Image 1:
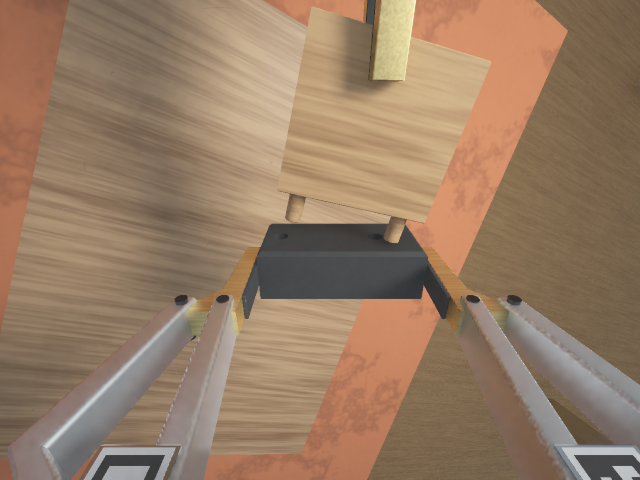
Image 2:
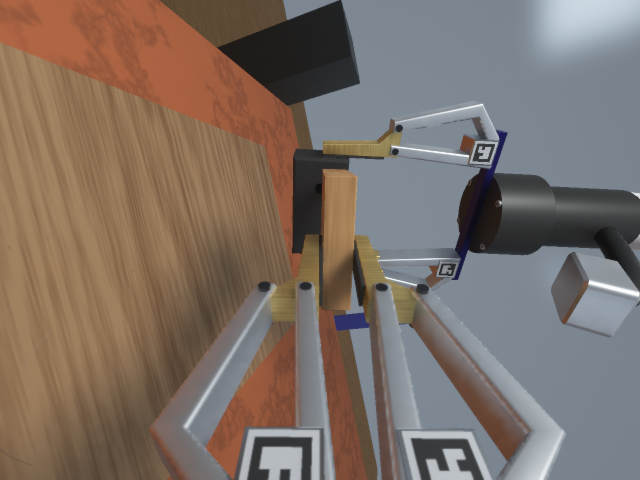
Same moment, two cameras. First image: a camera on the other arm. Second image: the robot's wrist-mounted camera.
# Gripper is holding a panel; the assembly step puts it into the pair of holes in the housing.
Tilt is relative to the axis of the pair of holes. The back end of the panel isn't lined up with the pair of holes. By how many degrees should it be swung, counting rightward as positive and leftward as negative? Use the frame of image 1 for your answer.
-13.6°

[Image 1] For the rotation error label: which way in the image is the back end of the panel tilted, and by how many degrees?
Right, 13.6°

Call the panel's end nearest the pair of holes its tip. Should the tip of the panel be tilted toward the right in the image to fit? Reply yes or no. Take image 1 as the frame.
yes

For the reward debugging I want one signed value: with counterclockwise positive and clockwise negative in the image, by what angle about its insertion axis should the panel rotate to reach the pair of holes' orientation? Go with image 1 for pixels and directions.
-2.0°

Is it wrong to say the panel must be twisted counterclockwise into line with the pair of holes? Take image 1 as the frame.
Yes

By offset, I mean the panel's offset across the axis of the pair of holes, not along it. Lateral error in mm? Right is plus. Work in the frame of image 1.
7.1 mm

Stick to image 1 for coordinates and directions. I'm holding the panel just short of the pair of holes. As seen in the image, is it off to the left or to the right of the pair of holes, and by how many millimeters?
To the right, 7.1 mm

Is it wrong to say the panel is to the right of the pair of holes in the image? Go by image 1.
No

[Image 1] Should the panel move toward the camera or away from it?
away

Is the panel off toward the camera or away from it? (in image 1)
toward
